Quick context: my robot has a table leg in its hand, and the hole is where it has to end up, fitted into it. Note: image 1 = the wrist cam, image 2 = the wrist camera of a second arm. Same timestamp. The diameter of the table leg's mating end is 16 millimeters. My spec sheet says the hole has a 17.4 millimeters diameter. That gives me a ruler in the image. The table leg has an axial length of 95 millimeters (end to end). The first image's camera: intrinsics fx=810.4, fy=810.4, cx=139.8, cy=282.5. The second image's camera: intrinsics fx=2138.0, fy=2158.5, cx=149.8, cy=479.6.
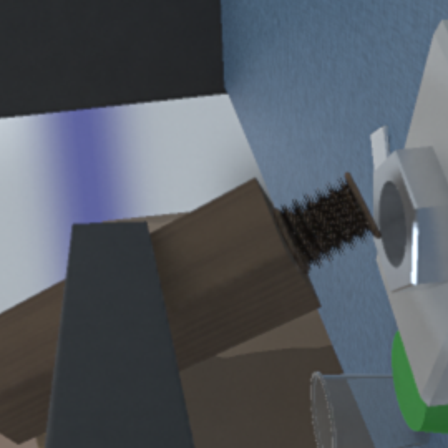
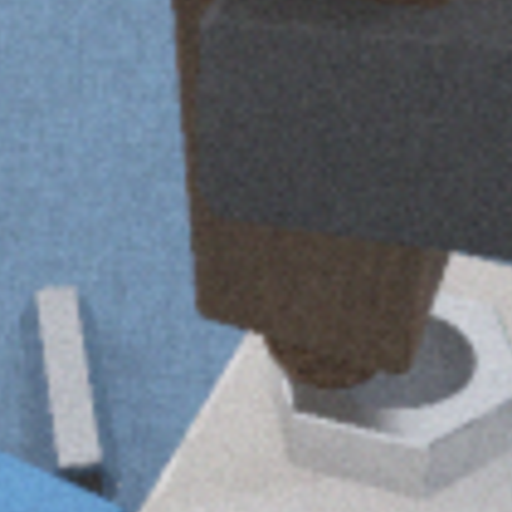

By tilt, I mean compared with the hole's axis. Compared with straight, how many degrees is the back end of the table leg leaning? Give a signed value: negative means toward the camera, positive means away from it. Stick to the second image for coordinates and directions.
-25°
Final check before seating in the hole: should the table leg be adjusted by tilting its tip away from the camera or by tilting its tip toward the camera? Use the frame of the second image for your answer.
It should be adjusted by tilting its tip 25° toward the camera.
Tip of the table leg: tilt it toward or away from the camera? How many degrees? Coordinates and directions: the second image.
Toward, 25°
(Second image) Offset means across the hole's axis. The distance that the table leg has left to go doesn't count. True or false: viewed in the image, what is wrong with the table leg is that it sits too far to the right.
False
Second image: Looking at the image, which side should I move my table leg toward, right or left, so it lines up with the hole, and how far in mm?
Right, 7.4 mm
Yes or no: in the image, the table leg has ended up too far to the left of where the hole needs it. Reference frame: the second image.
Yes
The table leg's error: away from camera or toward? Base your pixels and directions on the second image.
Away from the camera.
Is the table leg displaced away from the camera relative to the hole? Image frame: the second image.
Yes
